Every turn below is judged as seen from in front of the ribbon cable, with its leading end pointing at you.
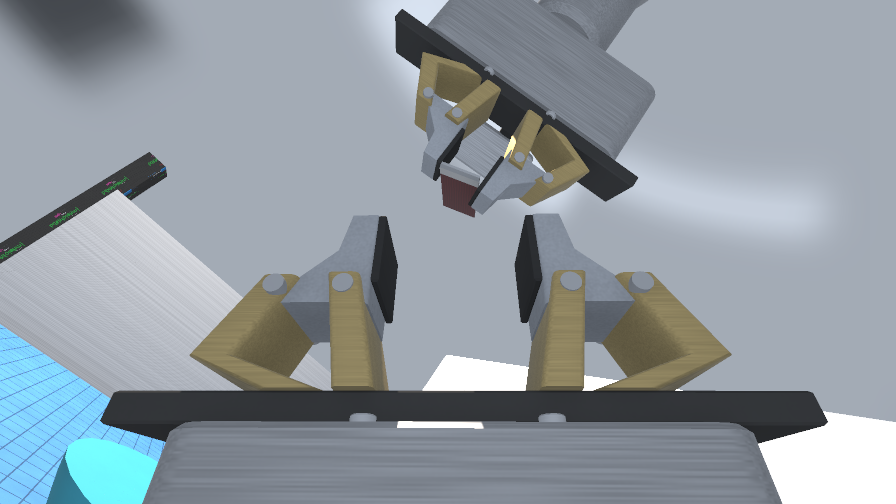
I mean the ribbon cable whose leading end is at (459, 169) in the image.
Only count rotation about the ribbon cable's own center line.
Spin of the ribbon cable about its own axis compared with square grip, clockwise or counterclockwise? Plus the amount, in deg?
Counterclockwise, 12°
